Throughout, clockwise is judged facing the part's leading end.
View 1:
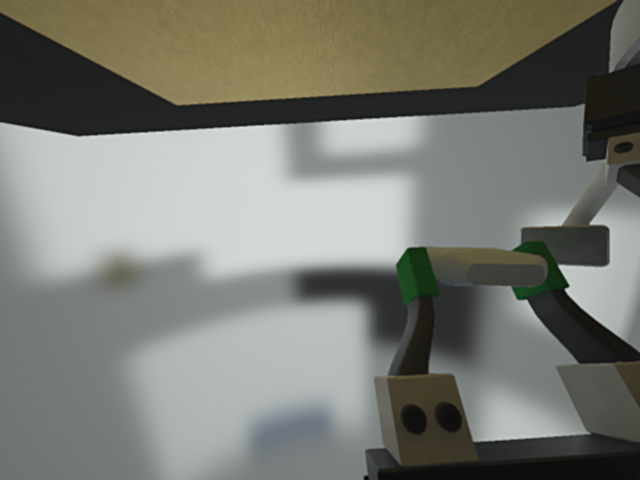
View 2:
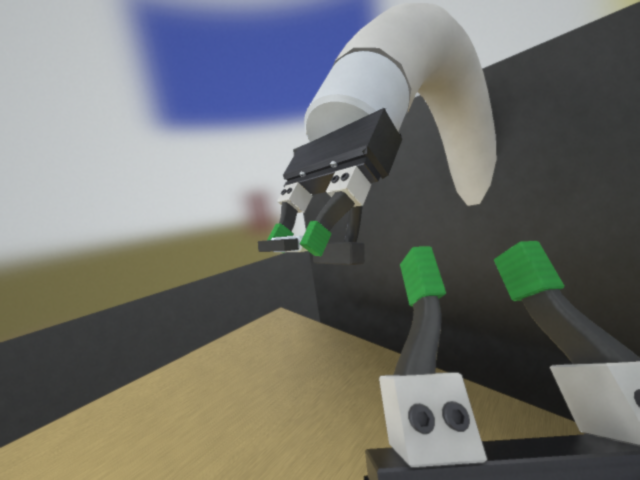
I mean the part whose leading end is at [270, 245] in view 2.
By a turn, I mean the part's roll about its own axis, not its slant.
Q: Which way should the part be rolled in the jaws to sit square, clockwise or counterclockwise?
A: Clockwise

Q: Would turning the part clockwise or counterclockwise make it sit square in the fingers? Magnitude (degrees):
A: 3° clockwise

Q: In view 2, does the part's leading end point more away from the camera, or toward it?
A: Toward
